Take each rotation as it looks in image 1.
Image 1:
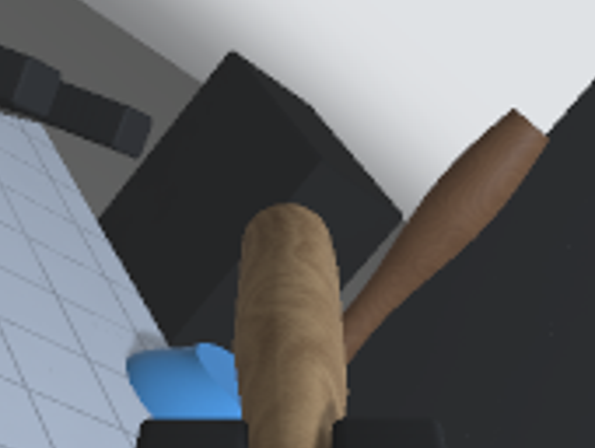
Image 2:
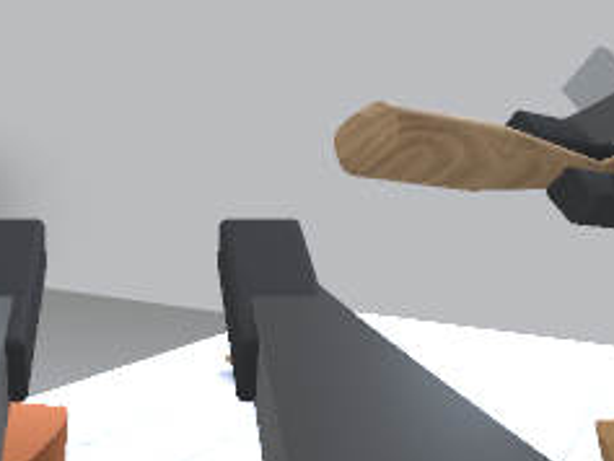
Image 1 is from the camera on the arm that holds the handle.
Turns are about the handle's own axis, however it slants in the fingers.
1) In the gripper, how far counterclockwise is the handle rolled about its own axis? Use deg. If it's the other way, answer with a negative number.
13.4
